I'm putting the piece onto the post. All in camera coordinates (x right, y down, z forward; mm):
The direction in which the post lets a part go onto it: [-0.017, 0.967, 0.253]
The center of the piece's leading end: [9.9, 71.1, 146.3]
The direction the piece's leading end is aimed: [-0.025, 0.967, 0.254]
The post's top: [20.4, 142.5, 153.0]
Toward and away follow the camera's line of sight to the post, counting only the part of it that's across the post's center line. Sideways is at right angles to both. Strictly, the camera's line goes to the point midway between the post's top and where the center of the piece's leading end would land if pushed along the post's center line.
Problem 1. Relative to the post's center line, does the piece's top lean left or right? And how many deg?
Right, 0.4°

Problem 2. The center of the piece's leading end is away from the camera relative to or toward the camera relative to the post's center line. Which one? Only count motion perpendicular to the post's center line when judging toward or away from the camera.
Away

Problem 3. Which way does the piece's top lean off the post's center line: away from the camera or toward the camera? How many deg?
0.0°

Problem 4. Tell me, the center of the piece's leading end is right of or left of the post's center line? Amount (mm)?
Left, 13.3 mm
